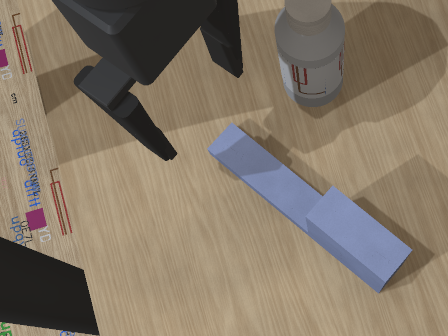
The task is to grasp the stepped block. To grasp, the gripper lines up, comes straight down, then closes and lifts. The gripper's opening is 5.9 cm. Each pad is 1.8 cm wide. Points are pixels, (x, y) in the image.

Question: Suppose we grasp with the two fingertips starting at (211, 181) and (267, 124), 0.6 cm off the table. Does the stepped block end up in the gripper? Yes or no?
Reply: Yes
